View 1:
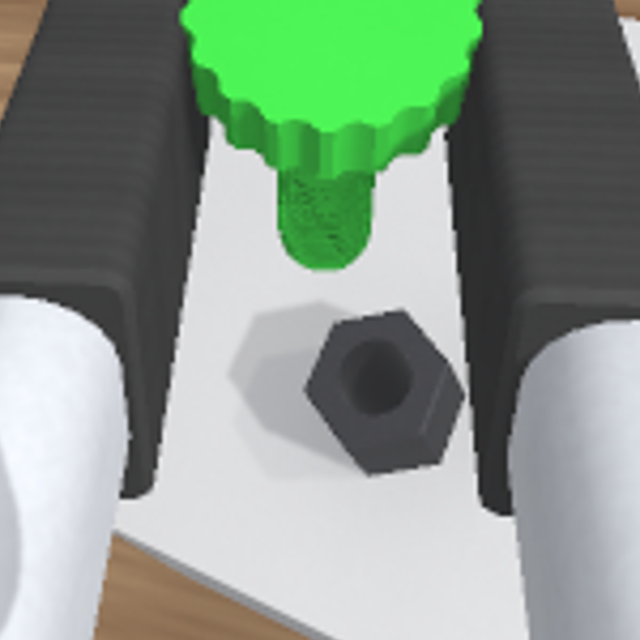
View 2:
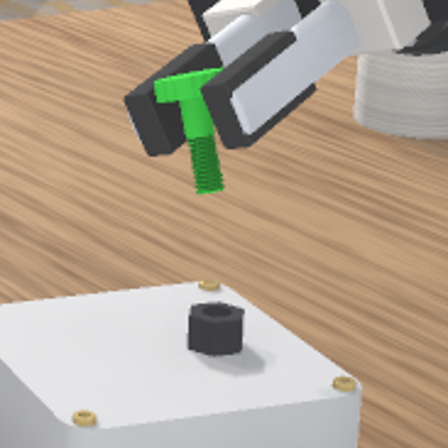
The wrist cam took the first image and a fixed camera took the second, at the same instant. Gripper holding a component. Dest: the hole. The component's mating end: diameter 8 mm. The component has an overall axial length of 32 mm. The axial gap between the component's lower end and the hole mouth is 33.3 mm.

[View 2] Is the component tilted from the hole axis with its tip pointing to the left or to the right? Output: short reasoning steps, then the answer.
Tip at [210, 191]
30 mm back along its center line: [190, 80]
If it were straight, that would be at [216, 82]
The difference has a component of 25.8 px to the left
At about 3.86 px/mm, that's 25.8 / 3.86 = 6.7 mm
Its top leans asin(6.7 / 30) = 13° that way, so its tip points to the right
Answer: Right
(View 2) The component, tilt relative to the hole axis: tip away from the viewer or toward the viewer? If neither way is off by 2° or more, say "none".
Toward
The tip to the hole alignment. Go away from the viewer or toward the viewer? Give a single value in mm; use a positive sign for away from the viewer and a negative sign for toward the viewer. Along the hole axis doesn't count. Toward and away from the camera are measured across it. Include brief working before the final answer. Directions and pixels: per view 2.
View 2: tip at [210, 191], hole at [216, 311]
View 1: tip at [324, 231], hole at [375, 376]
Let g be the gap along the axis, d the offset away from view 2's camera, and s the offset to the right in view 2
s ≈ -3.2 mm
In view 2 it looks 31.8 mm out along the axis: 0.94 g + 0.35 d = 31.8
In view 1 it looks 12.1 mm out along the axis: 0.4 g - 0.91 d - 0.1 s = 12.1
Solving: g = 33.2 mm, d = 1.7 mm
Answer: -1.7
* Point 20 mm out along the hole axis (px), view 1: [325, 303]
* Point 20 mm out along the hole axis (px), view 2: [220, 241]
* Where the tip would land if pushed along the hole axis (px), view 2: [204, 308]
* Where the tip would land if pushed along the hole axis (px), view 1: [407, 368]
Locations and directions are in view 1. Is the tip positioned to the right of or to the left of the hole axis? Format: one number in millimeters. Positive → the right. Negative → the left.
+3.7
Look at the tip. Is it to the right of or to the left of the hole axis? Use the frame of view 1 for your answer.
Right
